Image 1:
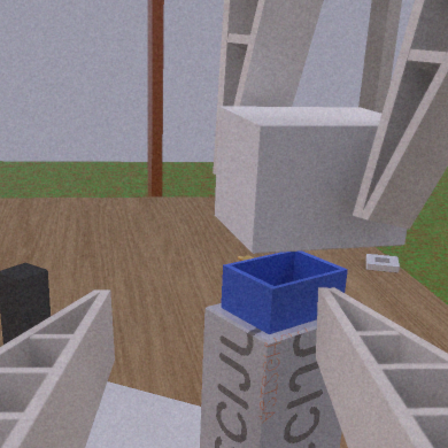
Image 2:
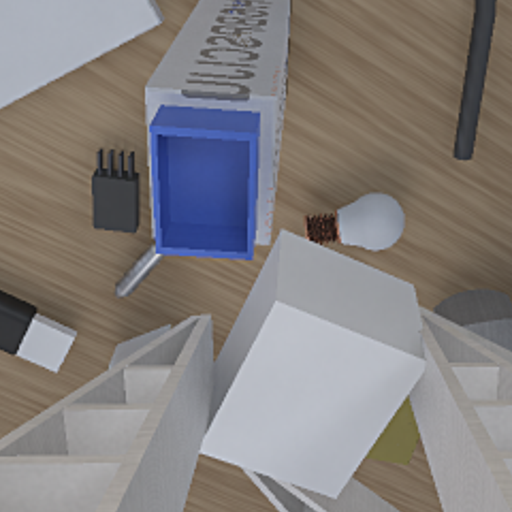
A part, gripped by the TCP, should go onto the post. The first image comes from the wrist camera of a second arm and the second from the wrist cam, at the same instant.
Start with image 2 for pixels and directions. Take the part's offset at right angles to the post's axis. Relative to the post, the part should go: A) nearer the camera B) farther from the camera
A

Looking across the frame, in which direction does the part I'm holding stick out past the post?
To the right.

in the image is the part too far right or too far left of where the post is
too far right

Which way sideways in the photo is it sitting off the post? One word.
right

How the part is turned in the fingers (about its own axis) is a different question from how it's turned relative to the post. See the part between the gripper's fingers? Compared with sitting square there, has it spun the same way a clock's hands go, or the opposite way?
It has spun the same way as a clock's hands, by 25.7°.

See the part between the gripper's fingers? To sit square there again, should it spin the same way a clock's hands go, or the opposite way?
It should spin the opposite way to a clock's hands, by 25.7°.

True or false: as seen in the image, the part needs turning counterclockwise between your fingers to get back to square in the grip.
True

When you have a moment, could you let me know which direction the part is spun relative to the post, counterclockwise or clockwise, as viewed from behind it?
Clockwise

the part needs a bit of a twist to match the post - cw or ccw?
ccw
